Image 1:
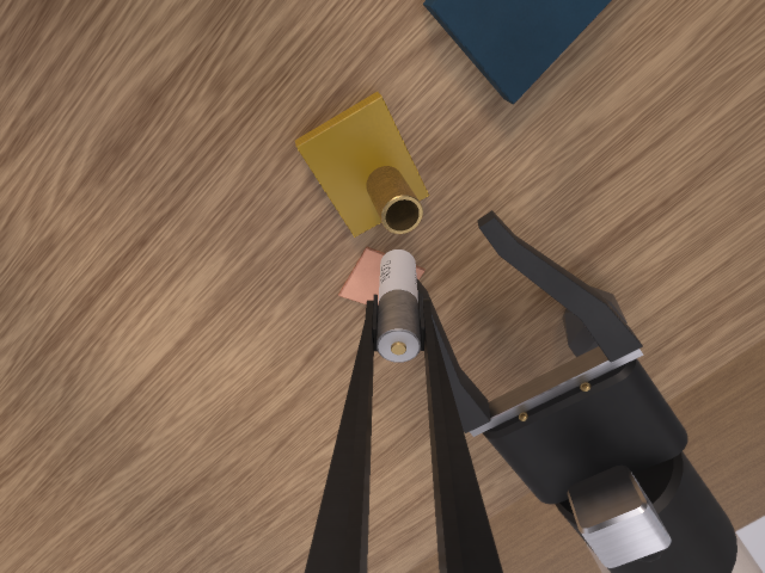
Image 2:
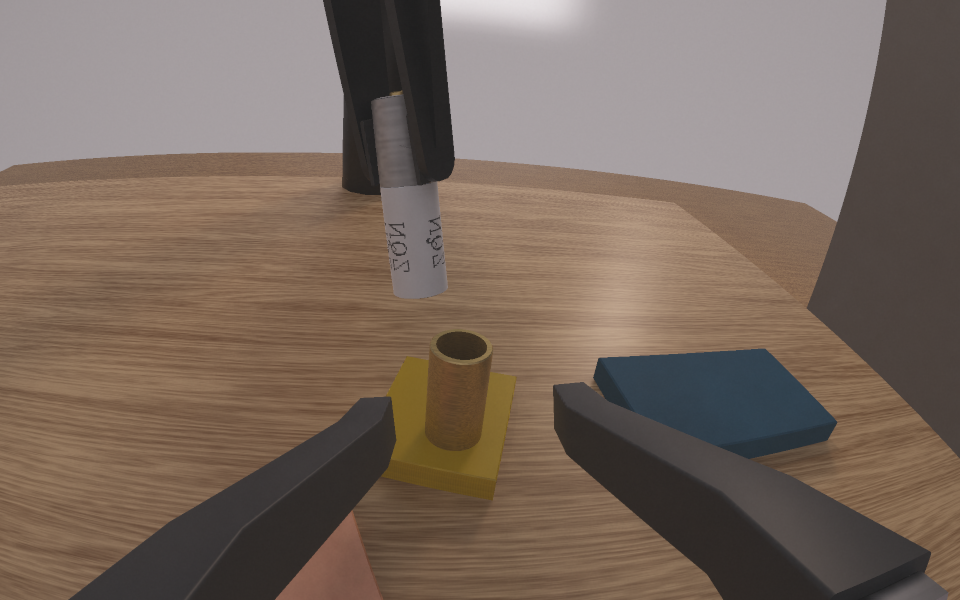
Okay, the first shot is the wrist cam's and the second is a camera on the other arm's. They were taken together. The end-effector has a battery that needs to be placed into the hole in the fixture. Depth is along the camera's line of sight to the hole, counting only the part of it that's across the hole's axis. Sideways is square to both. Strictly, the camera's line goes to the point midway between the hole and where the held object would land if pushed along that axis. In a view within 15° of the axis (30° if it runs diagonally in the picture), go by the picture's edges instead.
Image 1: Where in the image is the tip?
(398, 264)

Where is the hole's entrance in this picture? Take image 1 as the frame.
(402, 215)

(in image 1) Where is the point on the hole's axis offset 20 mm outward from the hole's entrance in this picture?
(415, 238)

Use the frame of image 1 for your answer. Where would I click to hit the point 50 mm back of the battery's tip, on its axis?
(398, 347)

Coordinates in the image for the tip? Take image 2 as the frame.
(420, 291)

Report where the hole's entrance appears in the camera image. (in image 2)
(461, 345)

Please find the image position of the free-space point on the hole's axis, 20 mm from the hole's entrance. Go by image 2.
(468, 283)

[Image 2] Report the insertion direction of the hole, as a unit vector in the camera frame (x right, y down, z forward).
[-0.10, 0.88, 0.47]

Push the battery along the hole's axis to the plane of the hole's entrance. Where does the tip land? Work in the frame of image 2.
(417, 351)

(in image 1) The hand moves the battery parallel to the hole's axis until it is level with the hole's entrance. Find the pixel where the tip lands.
(387, 240)

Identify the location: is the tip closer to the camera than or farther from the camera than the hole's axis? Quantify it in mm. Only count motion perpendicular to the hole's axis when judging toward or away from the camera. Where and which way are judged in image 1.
Farther, 8 mm

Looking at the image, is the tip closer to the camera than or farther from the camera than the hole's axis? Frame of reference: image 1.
Farther

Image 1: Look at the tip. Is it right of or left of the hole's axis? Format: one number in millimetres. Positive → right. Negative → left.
-11

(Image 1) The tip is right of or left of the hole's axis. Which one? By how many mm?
Left, 11 mm

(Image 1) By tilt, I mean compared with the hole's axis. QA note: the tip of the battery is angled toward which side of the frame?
Right

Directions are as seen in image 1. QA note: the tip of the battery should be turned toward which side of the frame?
Left

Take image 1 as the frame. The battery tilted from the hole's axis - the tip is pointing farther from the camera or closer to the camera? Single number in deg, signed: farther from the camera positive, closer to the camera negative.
7

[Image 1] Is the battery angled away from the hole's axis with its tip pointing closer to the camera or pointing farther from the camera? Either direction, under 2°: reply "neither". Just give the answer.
Farther

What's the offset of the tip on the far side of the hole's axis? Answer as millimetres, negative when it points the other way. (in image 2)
-5

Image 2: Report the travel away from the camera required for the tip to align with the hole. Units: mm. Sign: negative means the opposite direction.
5
